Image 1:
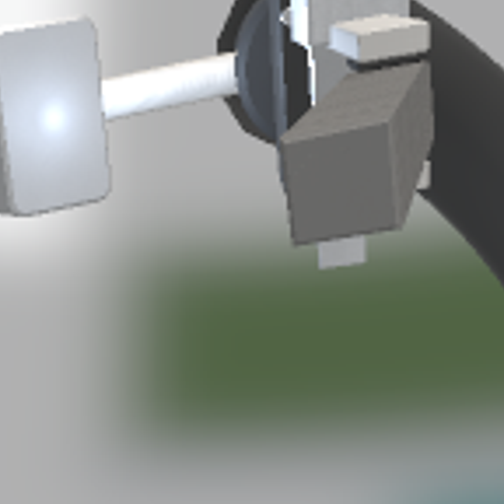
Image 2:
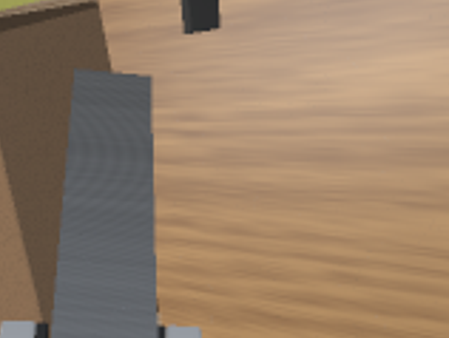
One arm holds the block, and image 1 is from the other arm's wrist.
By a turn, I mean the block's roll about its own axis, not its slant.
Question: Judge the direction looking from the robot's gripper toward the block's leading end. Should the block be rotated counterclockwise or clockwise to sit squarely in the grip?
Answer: Counterclockwise
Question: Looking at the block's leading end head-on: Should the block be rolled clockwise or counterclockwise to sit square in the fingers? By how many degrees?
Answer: Clockwise, 4°
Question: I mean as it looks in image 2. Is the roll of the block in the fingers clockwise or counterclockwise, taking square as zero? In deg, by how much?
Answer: Clockwise, 4°
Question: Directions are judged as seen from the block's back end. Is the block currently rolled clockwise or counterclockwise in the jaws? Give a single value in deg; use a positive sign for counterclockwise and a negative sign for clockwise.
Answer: -4
